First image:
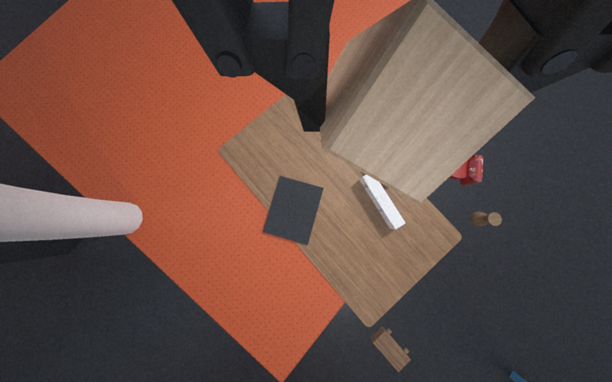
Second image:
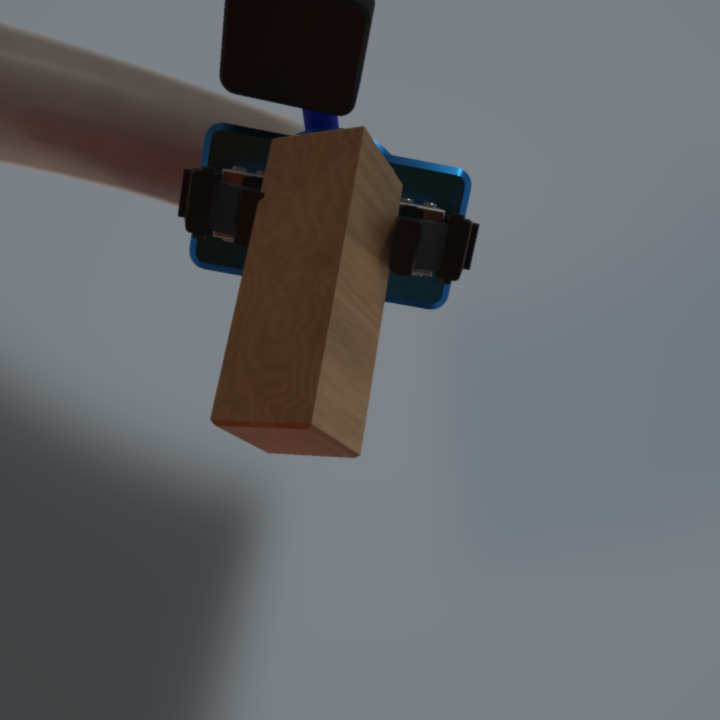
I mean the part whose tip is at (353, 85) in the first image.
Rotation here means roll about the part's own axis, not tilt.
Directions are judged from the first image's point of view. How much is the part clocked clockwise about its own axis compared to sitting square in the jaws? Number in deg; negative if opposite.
31

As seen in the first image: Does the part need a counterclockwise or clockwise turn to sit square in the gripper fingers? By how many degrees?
31° counterclockwise

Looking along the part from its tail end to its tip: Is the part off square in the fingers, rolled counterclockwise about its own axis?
no

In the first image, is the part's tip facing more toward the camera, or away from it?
away

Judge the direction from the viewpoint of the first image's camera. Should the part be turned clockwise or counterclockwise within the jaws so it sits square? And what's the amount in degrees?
31° counterclockwise
